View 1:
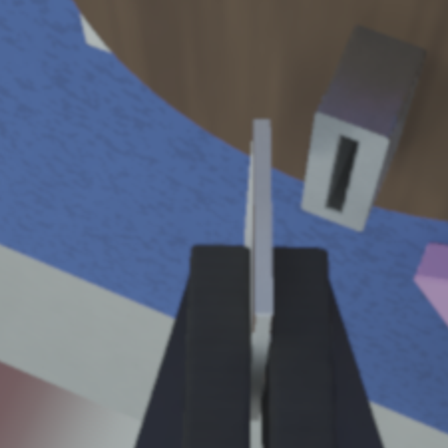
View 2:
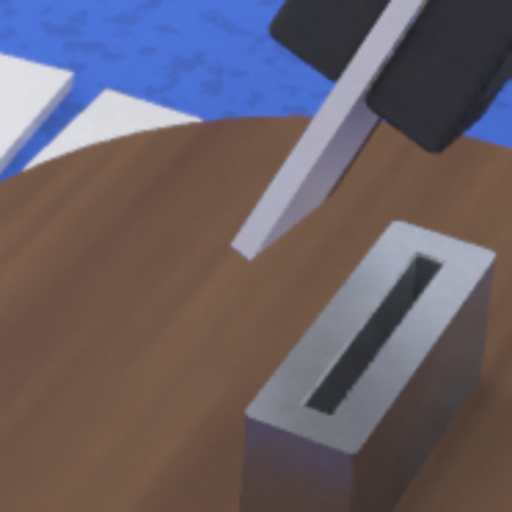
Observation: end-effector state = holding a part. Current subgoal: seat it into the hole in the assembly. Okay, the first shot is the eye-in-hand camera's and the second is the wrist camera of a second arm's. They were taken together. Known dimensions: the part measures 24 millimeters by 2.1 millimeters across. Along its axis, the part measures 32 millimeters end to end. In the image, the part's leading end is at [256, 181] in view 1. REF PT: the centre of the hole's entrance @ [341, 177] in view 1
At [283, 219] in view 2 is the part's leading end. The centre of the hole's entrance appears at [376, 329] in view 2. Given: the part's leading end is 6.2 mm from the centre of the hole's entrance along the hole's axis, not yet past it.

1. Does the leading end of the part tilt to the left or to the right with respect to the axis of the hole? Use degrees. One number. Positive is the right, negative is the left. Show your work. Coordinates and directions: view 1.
Leading end at [256, 181]
30 mm back along its center line: [257, 358]
If it were straight, that would be at [170, 372]
The difference has a component of 74.2 px to the right
At about 7.71 px/mm, that's 74.2 / 7.71 = 9.6 mm
Its tail end leans asin(9.6 / 30) = 19° that way, so its leading end points to the left
Final answer: -19
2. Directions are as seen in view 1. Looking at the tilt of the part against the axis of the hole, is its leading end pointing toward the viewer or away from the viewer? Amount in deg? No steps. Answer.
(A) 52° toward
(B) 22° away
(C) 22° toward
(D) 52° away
B
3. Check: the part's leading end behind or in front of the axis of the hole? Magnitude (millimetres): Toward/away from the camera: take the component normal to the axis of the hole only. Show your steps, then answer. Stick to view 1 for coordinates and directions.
View 1: leading end at [256, 181], hole at [341, 177]
View 2: leading end at [283, 219], hole at [376, 329]
Let g be the gap along the axis, d the offset away from view 1's camera, and s the offset to the right in view 1
s ≈ -10.7 mm
In view 1 it looks 5.0 mm out along the axis: 0.91 g + 0.42 d + 0.01 s = 5.0
In view 2 it looks 8.6 mm out along the axis: 0.8 g - 0.54 d - 0.27 s = 8.6
Solving: g = 6.2 mm, d = -1.3 mm
Final answer: 1.3 mm in front
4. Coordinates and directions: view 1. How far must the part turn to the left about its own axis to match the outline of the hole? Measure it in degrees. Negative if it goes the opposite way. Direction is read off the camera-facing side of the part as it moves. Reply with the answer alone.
-1
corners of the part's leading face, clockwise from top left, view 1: [254, 117], [270, 118], [258, 237], [244, 236]
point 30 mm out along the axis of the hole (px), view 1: [259, 365]
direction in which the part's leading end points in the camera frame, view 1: [0.02, -0.83, 0.55]
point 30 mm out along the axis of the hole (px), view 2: [404, 31]
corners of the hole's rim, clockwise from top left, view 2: [416, 253], [442, 261], [331, 413], [303, 403]
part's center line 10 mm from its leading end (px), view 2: [343, 129]
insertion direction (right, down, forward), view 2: [-0.03, 0.88, 0.47]
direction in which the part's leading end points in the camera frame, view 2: [-0.50, 0.81, 0.30]
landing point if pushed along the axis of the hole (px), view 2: [279, 277]
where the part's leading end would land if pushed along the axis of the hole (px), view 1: [273, 143]
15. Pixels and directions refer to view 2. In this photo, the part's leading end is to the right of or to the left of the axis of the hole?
left
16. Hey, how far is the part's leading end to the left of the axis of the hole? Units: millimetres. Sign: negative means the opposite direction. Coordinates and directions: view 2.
+8.8
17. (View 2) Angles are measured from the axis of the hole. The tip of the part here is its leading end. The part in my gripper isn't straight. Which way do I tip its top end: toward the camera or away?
Toward the camera.
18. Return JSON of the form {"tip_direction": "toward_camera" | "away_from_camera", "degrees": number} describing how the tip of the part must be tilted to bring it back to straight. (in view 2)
{"tip_direction": "away_from_camera", "degrees": 11}
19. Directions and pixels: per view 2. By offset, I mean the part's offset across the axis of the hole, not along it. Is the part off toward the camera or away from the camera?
away from the camera
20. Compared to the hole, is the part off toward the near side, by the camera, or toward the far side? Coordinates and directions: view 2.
Toward the far side, 6.2 mm.
